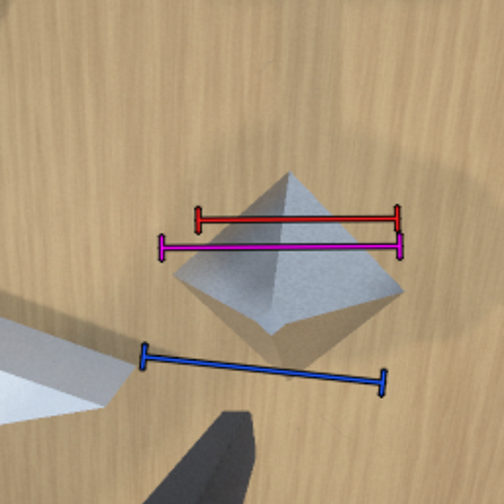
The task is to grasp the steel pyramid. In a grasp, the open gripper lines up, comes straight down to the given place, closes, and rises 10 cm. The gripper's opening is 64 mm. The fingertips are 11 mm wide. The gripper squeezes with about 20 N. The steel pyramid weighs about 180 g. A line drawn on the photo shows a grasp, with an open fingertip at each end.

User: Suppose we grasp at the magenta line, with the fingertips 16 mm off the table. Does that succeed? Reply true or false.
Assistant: false
